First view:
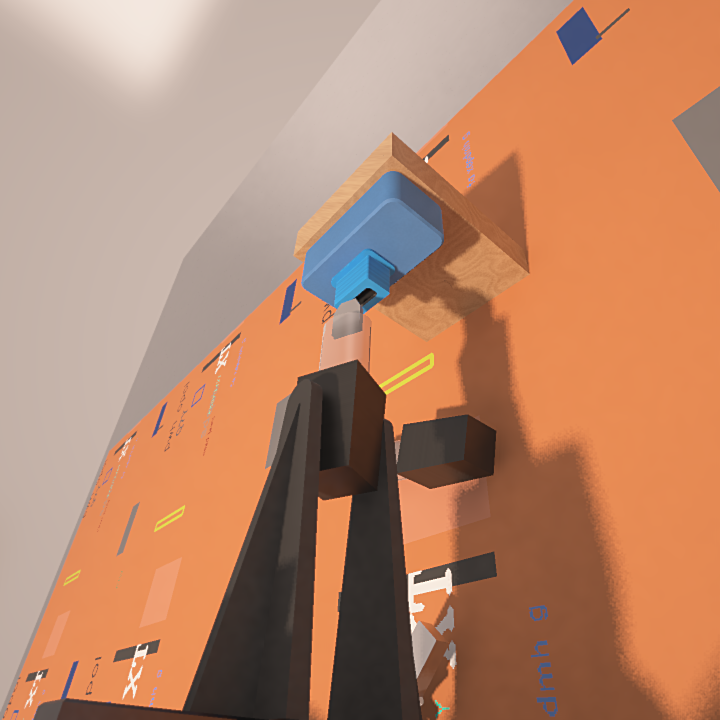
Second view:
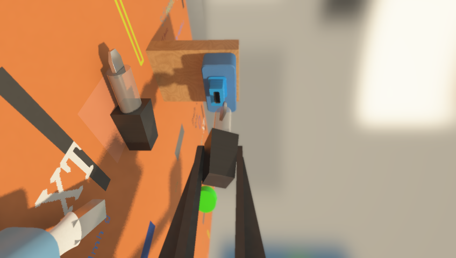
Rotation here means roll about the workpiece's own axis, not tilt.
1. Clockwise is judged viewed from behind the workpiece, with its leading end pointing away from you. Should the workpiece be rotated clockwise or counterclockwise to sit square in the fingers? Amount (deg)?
22° counterclockwise
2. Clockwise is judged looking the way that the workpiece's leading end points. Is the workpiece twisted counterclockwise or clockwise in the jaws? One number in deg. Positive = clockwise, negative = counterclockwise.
22
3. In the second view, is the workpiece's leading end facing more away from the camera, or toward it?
away
